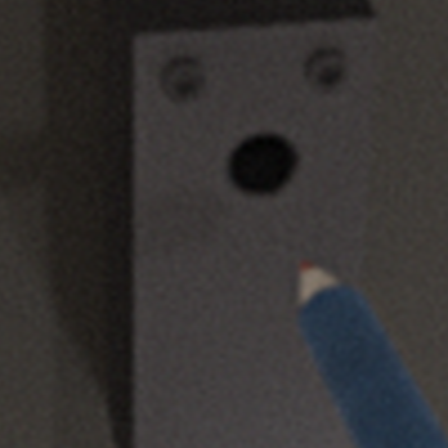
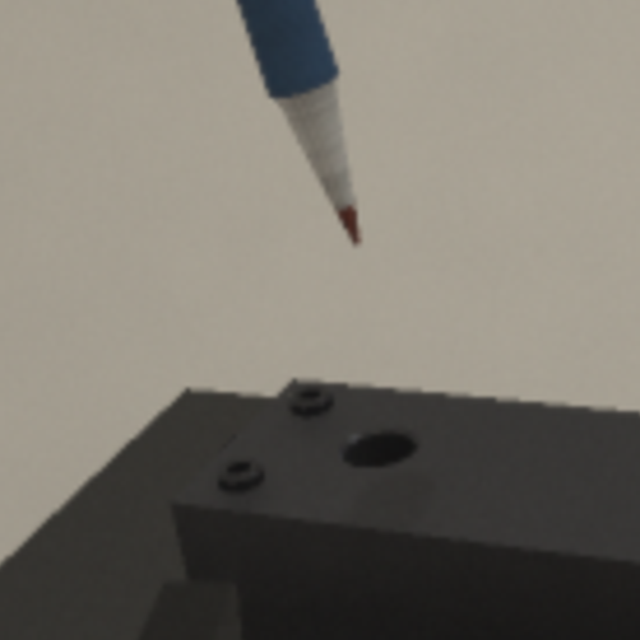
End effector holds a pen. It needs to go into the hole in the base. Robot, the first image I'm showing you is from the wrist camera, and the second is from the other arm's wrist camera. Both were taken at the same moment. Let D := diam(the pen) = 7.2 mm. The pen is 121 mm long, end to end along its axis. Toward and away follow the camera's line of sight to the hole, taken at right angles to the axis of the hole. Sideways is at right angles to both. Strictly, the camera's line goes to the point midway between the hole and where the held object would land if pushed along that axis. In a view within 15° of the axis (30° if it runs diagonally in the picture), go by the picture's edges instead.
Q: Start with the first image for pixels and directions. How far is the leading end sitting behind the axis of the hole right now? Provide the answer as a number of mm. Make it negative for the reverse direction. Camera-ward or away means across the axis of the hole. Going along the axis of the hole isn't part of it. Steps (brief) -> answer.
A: The first image: leading end at (305, 265), hole at (262, 166)
The second image: leading end at (357, 244), hole at (379, 446)
Let g be the gap along the axis, d the offset away from the first image's camera, and s the offset to the right in the first image
s ≈ 0.7 mm
In the first image it looks 11.3 mm out along the axis: 0.47 g + 0.88 d = 11.3
In the second image it looks 20.0 mm out along the axis: 0.88 g - 0.09 d + 0.47 s = 20.0
Solving: g = 22.4 mm, d = 0.9 mm
Answer: 0.9

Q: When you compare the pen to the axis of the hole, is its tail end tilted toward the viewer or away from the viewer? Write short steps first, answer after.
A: If it were straight, the pen would be seen about 31° from end-on
It's seen about 21° from end-on
Its tail end leans 31 - 21 = 10° toward the viewer, so its leading end points away from the viewer
Answer: Toward

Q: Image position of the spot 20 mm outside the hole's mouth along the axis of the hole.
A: (292, 249)

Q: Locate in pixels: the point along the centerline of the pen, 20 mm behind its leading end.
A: (340, 330)

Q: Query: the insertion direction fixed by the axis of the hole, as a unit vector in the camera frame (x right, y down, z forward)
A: [-0.03, -0.57, 0.82]

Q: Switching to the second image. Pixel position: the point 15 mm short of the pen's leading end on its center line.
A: (310, 103)

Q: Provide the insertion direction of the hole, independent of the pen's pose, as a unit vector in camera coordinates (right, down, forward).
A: [0.09, 0.85, 0.51]

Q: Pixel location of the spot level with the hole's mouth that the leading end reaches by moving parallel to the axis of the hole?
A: (388, 442)

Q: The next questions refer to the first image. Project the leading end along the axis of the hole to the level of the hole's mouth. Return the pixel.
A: (271, 170)
